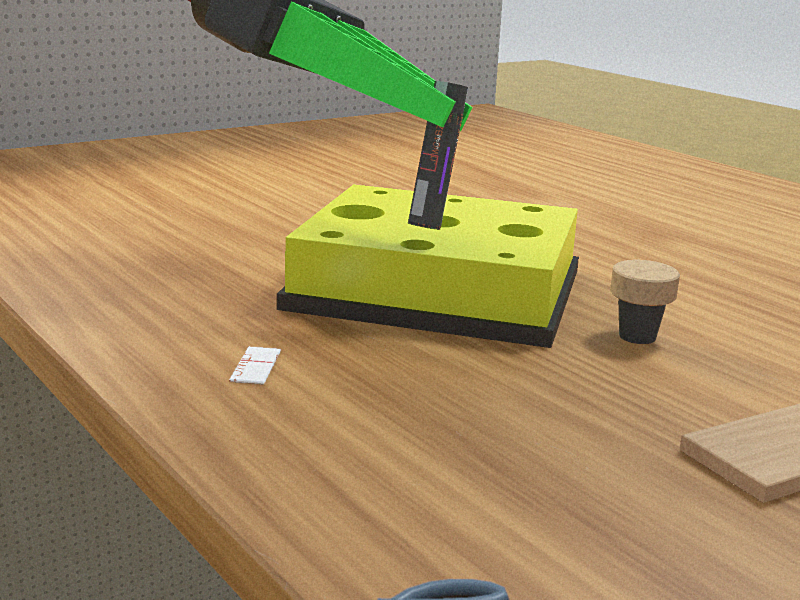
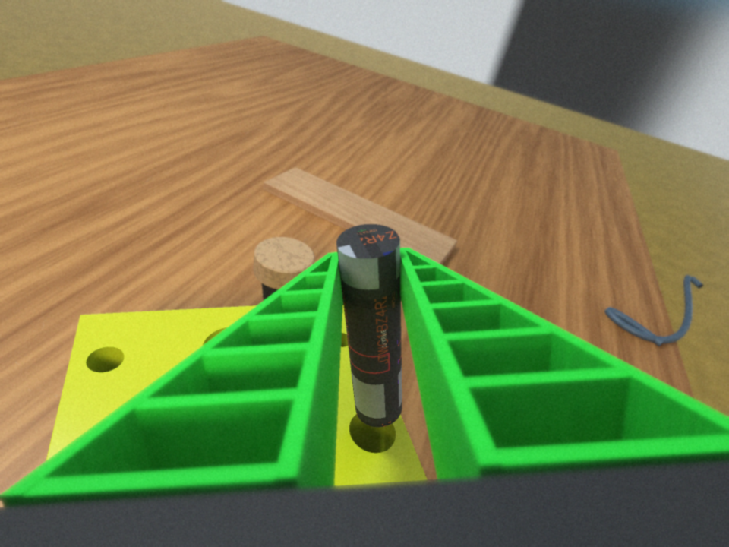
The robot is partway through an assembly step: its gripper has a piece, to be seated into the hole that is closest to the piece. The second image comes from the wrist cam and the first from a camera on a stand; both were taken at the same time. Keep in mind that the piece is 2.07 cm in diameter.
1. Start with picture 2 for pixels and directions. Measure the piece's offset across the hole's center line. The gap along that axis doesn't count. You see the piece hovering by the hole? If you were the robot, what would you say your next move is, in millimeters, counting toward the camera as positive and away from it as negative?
+3.7 mm
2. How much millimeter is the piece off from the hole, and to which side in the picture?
1.3 mm to the left
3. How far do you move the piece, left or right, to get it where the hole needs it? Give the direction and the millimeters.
1.3 mm right
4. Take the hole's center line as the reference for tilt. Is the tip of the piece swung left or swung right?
It's swung right.
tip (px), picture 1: [423, 226]
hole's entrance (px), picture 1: [417, 244]
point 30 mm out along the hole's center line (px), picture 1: [419, 198]
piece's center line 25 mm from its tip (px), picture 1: [431, 186]
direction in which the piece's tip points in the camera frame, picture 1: [-0.19, 0.97, 0.13]
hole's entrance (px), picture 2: [372, 430]
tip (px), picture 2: [378, 406]
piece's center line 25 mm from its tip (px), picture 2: [376, 369]
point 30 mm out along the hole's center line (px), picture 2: [388, 389]
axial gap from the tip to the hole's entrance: 12.6 mm
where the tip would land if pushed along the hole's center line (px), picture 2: [372, 423]
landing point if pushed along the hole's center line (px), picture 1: [422, 246]
